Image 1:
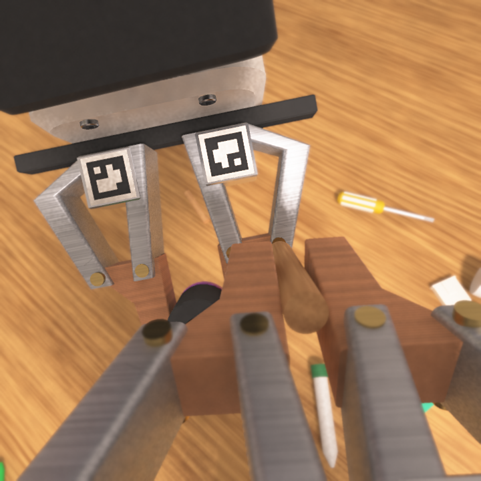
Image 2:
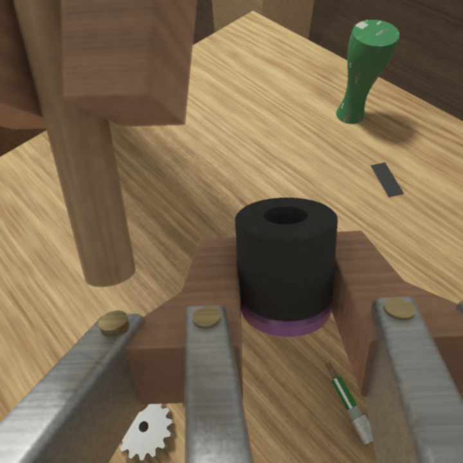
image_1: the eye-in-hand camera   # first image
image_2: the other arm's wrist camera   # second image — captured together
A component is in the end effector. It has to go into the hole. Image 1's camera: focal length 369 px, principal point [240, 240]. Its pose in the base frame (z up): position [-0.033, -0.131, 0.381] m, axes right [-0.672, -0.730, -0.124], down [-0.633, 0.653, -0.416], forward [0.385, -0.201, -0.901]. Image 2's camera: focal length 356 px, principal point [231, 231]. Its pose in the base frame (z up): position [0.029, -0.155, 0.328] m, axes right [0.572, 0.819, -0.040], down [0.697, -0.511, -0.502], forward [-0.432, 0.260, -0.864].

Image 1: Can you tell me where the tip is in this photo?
[279, 253]
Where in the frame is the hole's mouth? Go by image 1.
[198, 331]
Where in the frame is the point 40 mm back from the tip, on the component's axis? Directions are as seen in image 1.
[298, 295]
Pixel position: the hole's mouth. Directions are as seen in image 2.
[285, 215]
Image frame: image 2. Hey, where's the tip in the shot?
[110, 273]
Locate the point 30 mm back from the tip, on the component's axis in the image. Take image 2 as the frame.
[63, 55]
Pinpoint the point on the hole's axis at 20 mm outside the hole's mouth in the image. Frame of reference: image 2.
[285, 110]
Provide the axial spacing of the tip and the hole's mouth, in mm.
0.5 mm
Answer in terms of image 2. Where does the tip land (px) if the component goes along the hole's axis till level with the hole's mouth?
[111, 276]
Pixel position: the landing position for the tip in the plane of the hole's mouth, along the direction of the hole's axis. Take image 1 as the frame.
[279, 253]
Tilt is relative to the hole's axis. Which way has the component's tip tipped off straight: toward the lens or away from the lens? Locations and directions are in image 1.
Toward the lens, by 1.6°.
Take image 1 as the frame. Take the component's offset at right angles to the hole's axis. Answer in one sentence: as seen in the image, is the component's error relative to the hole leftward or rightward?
Its error is rightward.
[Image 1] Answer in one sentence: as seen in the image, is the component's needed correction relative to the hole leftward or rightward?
Its needed correction is leftward.
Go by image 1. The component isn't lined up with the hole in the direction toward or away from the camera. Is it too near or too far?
Too near
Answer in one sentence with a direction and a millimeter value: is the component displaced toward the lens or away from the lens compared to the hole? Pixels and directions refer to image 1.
It is displaced 24.8 mm toward the lens.
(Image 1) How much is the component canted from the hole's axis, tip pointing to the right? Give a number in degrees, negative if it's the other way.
1.0
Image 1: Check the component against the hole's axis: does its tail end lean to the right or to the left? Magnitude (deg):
left, 1.0°
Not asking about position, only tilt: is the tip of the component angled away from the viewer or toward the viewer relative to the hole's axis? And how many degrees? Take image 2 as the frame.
toward, 1.2°
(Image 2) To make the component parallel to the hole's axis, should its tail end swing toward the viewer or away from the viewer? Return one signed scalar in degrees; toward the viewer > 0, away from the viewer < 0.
1.2
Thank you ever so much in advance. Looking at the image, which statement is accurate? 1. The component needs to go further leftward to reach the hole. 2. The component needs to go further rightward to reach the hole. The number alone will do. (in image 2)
2
